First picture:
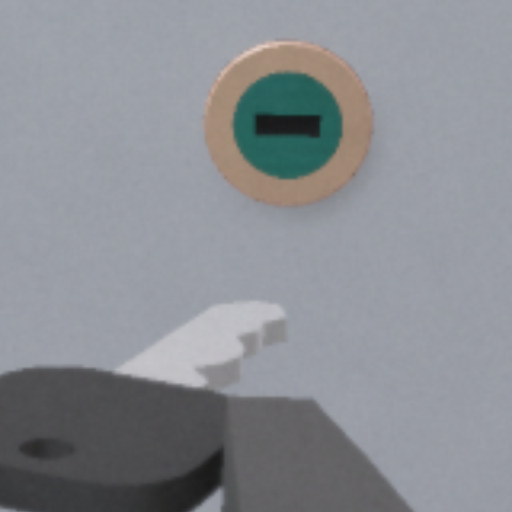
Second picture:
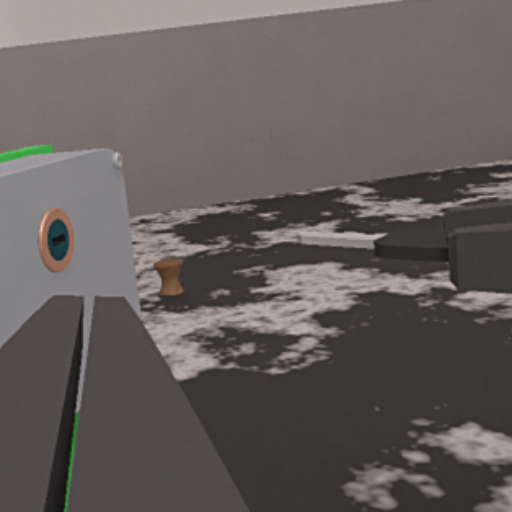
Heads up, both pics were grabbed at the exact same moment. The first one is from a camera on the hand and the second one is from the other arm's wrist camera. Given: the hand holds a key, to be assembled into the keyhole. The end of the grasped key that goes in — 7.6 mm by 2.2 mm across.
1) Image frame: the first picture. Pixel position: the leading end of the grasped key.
(267, 314)

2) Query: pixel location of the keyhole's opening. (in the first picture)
(287, 125)

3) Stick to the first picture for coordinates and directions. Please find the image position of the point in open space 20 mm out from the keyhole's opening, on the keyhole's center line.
(282, 161)

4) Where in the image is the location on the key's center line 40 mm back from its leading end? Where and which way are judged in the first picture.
(56, 463)

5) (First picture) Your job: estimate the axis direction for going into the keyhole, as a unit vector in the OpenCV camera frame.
[0.10, -0.25, 0.96]

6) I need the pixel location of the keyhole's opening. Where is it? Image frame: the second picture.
(58, 240)

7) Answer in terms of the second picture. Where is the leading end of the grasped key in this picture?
(299, 236)

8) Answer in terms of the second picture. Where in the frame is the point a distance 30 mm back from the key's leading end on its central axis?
(407, 242)

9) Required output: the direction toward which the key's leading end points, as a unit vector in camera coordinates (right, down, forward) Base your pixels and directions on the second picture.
[-0.69, -0.05, 0.73]

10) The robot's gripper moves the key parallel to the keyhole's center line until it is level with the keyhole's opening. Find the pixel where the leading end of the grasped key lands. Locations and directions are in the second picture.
(59, 242)

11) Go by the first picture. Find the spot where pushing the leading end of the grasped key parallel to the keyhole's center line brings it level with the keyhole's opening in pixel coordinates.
(290, 132)

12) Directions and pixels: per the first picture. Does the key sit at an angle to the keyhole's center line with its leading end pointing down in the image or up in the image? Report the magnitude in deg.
0 degrees

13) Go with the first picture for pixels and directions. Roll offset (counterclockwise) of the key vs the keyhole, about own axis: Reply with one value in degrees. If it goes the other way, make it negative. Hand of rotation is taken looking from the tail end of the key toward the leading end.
-1

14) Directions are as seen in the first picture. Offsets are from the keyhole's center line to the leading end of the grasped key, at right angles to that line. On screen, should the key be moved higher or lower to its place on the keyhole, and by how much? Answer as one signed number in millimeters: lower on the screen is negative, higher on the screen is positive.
+1 mm

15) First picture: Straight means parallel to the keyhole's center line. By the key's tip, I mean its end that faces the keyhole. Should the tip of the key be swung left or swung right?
It should be swung left.

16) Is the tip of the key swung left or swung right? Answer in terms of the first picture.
It's swung right.
